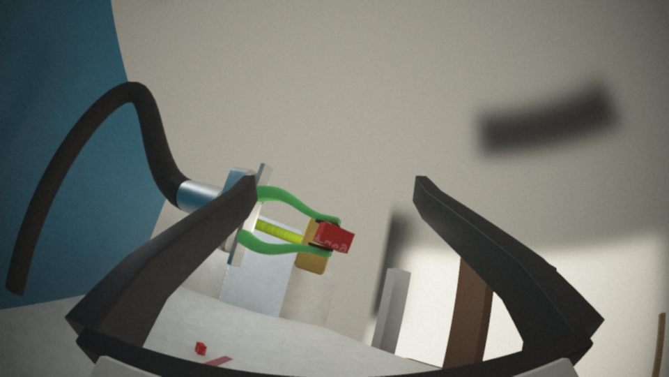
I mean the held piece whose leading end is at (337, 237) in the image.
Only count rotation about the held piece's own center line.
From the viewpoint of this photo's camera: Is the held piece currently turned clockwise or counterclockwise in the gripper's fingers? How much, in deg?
5.5° clockwise
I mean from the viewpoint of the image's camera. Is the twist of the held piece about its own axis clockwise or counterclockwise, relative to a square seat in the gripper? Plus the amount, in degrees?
5.5° clockwise
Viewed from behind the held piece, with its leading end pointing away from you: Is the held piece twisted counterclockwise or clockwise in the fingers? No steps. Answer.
Counterclockwise
